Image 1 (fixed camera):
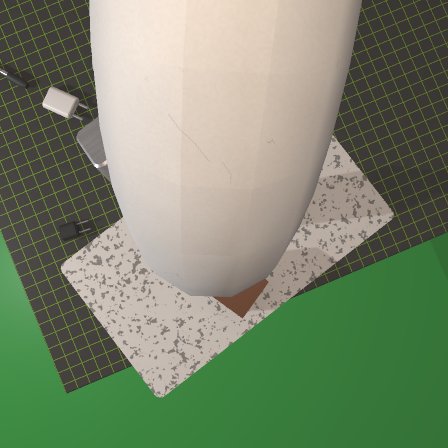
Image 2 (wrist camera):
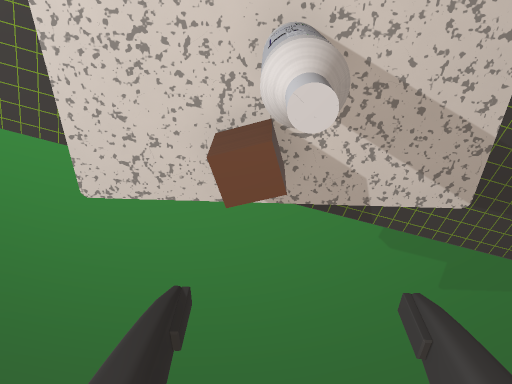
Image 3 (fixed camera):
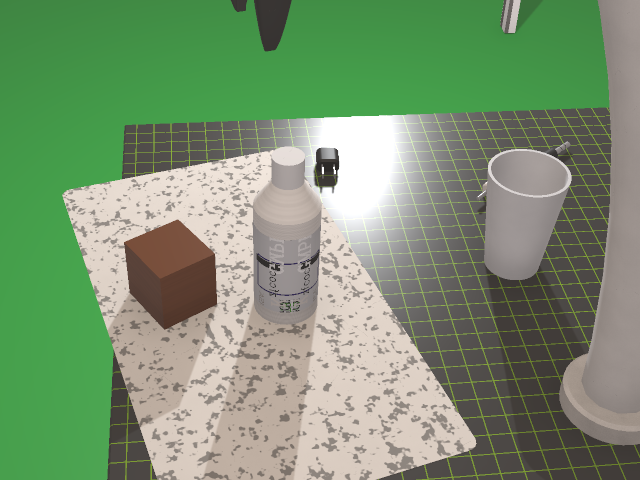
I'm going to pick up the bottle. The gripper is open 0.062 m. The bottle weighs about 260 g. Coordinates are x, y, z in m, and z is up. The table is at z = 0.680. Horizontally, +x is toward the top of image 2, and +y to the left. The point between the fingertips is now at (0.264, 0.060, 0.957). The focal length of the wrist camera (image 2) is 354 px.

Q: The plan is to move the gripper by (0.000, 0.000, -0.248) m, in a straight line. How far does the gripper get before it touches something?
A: About 0.157 m

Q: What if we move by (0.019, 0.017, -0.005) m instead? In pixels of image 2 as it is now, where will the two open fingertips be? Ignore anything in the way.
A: (129, 233) and (346, 239)

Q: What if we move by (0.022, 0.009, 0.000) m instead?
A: (152, 234) and (384, 240)

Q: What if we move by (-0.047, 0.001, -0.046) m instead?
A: (215, 294) and (345, 298)
